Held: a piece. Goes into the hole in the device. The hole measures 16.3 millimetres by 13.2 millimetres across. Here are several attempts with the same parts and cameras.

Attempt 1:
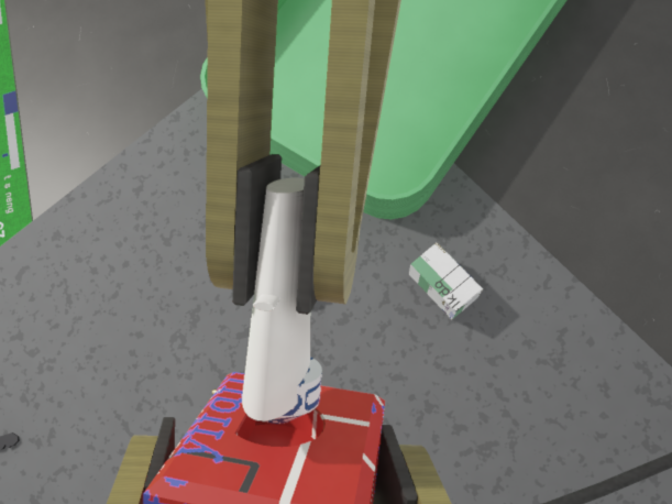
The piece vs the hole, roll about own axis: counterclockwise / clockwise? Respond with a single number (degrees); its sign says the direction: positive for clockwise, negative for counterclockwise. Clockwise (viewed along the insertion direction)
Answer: 0

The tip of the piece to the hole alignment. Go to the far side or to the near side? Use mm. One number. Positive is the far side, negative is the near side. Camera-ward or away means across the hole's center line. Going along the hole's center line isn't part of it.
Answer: 0.0
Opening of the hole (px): (275, 419)
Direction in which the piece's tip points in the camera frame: [-0.05, 0.96, 0.26]

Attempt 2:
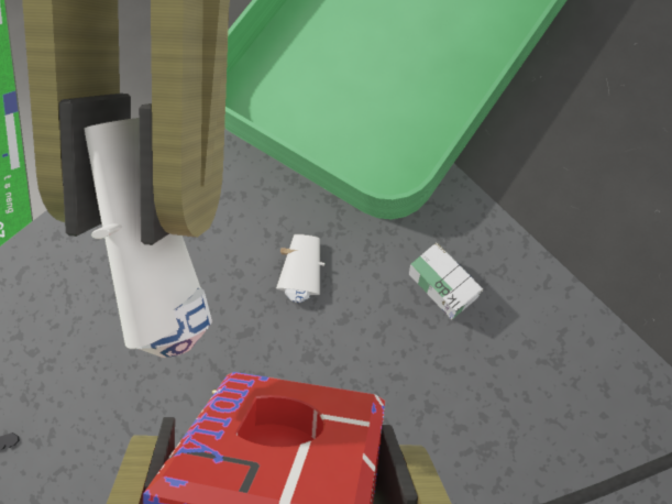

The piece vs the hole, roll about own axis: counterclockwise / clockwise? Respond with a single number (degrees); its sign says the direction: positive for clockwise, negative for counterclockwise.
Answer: 0

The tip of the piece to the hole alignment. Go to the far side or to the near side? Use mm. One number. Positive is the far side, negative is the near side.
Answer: -4.8
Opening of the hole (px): (275, 419)
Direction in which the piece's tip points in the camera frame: [0.23, 0.95, 0.19]
